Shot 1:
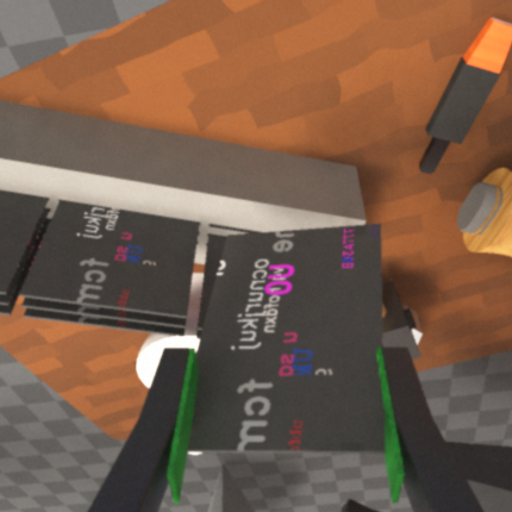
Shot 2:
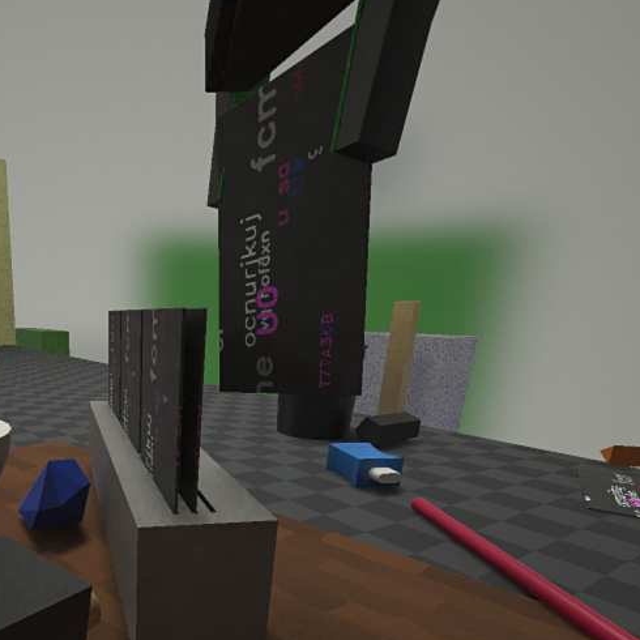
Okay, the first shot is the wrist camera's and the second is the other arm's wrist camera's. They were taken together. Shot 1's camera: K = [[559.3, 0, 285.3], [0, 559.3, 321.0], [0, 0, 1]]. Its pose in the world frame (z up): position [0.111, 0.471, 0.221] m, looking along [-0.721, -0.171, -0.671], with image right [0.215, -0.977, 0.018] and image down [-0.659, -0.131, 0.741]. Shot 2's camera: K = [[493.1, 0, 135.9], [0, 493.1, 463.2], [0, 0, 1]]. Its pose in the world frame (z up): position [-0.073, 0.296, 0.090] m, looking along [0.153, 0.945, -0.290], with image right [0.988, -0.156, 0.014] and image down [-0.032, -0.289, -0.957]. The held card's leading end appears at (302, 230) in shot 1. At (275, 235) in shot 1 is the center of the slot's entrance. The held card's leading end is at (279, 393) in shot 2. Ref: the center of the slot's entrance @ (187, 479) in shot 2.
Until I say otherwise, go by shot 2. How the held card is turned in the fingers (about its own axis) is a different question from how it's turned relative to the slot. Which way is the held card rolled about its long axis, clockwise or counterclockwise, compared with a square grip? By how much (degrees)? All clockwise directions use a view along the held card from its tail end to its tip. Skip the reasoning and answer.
10.1 degrees counterclockwise
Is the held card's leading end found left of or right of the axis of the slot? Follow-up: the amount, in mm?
26.0 mm right
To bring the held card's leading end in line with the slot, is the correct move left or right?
Left
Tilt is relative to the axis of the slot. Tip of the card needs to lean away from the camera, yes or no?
Yes
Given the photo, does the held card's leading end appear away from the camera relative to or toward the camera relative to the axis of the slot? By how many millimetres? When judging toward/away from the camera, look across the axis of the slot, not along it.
5.5 mm away
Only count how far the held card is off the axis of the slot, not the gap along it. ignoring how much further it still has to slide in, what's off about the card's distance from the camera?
it's too far
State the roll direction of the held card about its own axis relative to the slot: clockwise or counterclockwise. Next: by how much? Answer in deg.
22.5 degrees counterclockwise
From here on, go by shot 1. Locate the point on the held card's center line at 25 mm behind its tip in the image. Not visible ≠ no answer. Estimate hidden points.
(295, 280)
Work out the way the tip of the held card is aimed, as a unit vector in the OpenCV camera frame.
[0.10, -0.74, 0.66]
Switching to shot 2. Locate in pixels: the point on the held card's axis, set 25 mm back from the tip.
(281, 307)
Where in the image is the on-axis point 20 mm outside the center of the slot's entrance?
(190, 417)
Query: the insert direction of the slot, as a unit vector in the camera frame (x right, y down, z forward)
[-0.01, 0.96, 0.29]
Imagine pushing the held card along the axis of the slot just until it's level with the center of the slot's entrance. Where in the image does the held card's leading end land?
(271, 480)
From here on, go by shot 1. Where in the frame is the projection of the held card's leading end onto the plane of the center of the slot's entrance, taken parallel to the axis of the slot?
(299, 184)
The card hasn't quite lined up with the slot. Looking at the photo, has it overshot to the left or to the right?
It has overshot to the right.
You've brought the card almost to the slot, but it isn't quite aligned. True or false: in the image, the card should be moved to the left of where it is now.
True
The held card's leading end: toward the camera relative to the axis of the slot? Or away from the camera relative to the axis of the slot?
Toward
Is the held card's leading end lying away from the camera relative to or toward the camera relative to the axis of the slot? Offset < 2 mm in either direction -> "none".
Toward
